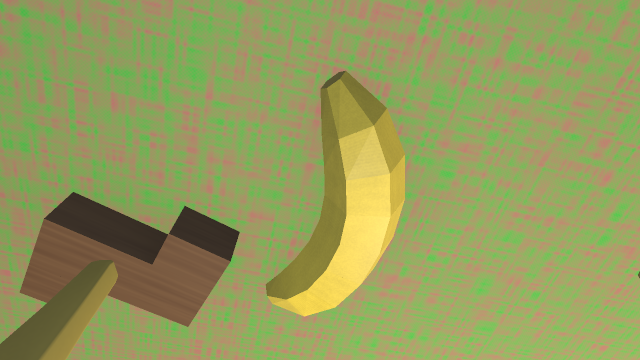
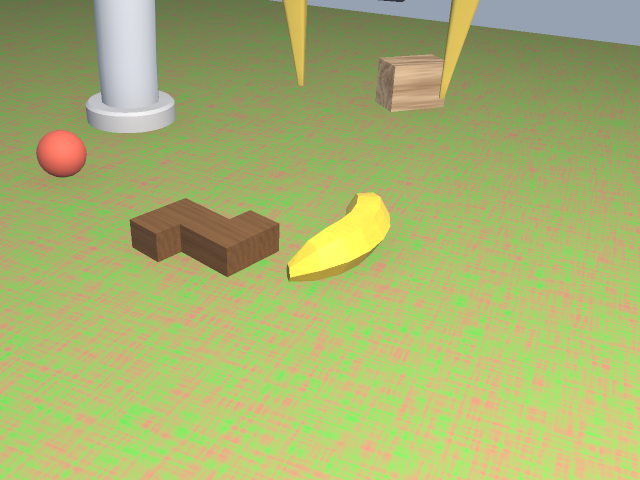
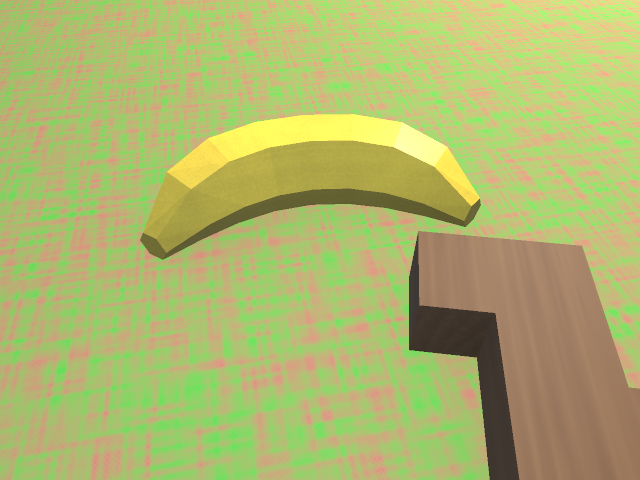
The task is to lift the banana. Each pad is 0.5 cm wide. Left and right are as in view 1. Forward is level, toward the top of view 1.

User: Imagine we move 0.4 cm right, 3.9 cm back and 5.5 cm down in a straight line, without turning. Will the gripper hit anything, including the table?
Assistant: No
